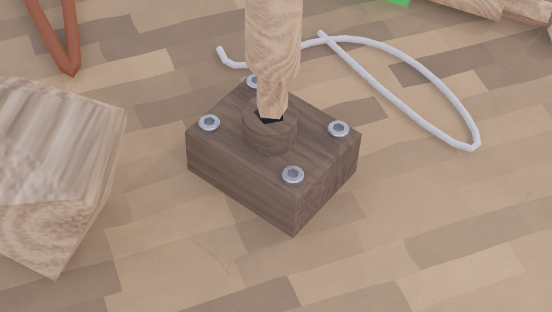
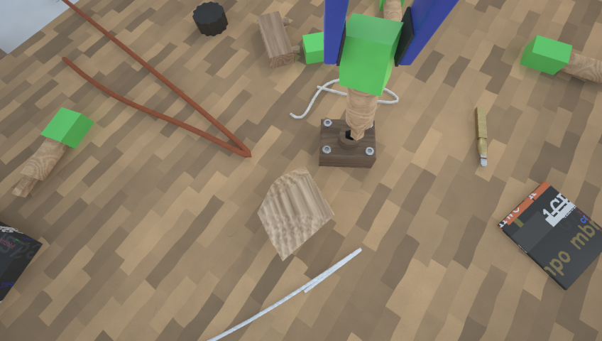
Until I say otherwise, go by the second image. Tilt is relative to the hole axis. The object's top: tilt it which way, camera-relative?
Toward the camera.

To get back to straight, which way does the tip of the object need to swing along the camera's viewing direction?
Away from the camera

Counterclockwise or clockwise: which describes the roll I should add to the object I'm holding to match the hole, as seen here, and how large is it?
Counterclockwise, 22.6°.

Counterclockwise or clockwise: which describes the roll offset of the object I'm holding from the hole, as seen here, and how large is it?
Clockwise, 22.6°.

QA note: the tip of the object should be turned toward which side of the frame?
Left

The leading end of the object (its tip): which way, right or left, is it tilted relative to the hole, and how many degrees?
Right, 5.8°

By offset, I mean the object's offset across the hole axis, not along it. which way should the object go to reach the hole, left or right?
left

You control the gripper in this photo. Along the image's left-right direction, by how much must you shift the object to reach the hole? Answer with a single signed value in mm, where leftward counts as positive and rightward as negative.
+4.5 mm

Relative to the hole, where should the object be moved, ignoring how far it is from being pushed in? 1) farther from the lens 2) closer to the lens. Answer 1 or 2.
1
